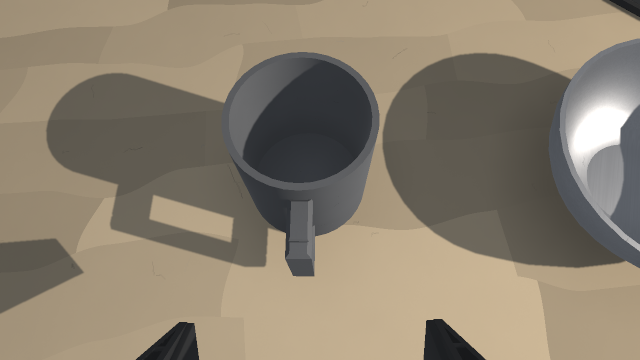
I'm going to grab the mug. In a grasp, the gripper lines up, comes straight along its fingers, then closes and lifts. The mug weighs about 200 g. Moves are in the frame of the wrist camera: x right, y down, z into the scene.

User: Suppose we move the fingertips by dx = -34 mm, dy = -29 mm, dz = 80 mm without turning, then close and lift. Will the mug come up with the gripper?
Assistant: Yes

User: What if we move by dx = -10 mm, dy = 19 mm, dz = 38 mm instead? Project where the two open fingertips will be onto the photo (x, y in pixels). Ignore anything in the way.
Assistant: (200, 354) and (375, 352)

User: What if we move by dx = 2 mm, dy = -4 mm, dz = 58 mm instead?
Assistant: (240, 286) and (397, 284)

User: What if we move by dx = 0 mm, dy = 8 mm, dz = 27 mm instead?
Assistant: (218, 338) and (406, 336)

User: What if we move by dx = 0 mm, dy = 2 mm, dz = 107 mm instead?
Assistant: (252, 274) and (377, 272)
